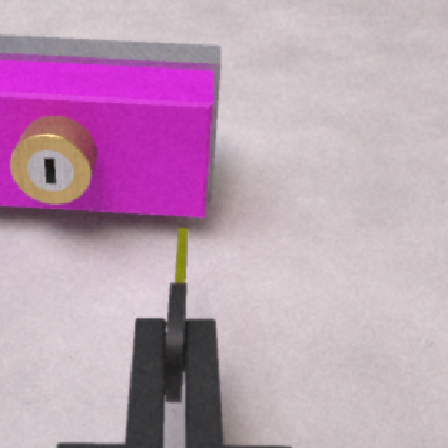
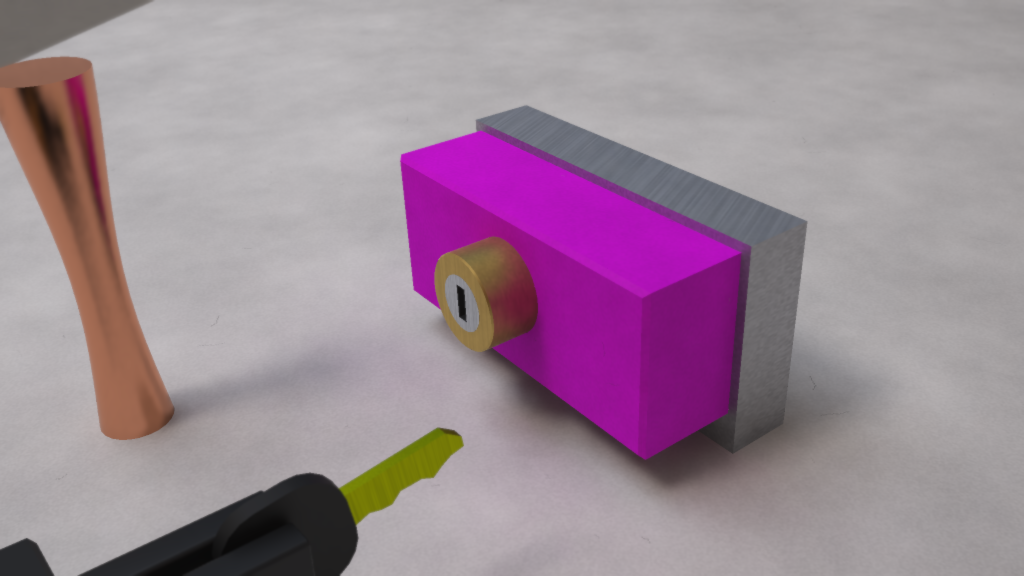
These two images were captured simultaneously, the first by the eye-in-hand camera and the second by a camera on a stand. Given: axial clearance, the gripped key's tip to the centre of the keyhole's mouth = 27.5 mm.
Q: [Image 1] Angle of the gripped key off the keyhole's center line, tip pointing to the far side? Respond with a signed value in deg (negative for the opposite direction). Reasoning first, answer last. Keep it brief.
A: Tip at [183, 231]
30 mm back along its center line: [177, 323]
If it were straight, that would be at [177, 310]
The difference has a component of 13.8 px to the far side
At about 3.45 px/mm, that's 13.8 / 3.45 = 4.0 mm
Its tail end leans asin(4.0 / 30) = 8° that way, so its tip points to the near side
Answer: -8
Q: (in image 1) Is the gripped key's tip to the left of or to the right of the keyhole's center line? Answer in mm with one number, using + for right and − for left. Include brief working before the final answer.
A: Tip at [183, 231], keyhole at [50, 171]
Gap along the axis ≈ 27.5 mm
Pushed straight in, it lands at [187, 176]
Its miss has a component of 134.7 px right
Scale that way ≈ 3.44 px/mm
Offset = 134.7 / 3.44 = 39.2 mm
Answer: 39.2
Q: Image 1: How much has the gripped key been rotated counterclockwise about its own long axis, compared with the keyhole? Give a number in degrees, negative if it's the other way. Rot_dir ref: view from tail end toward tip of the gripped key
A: 1
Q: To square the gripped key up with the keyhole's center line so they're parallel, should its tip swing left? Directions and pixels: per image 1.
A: no
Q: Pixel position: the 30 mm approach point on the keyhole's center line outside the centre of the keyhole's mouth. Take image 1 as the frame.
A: [25, 229]
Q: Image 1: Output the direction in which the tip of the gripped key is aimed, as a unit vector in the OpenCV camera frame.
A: [0.06, -0.64, 0.76]
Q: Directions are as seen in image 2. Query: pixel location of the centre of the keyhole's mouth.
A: [461, 303]
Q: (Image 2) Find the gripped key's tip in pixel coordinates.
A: [459, 438]
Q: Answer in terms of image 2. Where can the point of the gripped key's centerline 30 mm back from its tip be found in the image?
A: [314, 529]
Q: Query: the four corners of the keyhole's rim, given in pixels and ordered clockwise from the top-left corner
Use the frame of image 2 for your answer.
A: [456, 284], [464, 289], [467, 322], [459, 316]
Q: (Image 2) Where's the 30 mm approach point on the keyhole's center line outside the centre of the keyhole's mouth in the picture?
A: [343, 351]
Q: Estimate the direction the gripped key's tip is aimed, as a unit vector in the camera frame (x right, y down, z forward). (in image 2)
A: [0.79, -0.44, 0.44]
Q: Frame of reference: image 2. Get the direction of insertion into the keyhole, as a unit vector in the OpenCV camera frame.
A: [0.80, -0.32, 0.51]
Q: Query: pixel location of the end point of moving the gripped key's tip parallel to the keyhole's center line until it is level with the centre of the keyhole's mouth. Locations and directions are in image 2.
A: [575, 381]
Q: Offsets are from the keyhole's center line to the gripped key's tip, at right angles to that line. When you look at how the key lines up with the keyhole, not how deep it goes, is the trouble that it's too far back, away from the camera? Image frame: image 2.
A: No
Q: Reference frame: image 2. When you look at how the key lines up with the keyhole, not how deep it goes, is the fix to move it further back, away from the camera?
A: Yes
